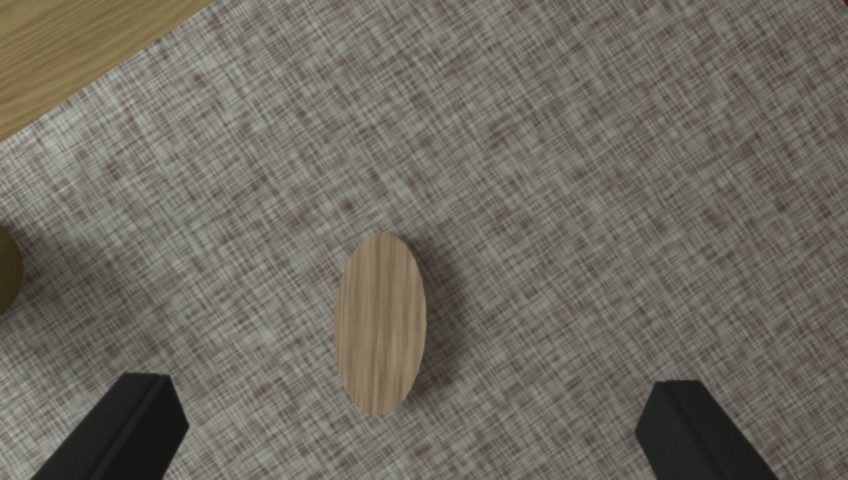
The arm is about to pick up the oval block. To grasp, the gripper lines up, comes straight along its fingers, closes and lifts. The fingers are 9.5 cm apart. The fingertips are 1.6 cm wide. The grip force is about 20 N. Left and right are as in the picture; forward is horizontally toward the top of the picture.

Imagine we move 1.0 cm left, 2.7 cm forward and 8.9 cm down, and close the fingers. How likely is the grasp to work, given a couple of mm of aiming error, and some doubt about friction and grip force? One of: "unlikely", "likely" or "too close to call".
unlikely
